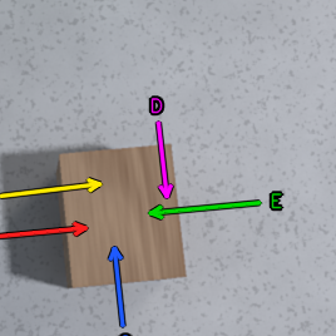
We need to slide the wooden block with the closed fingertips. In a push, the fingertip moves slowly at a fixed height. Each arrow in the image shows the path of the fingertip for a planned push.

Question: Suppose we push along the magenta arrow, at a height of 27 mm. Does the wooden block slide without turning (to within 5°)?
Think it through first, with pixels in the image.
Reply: The push goes from [158, 122] to [166, 196].
In the image, it goes mostly down.
The center of mass is at [115, 221].
The push's line passes right of the center of mass.
Pushing down, right of the center of mass, turns it clockwise.
Answer: No
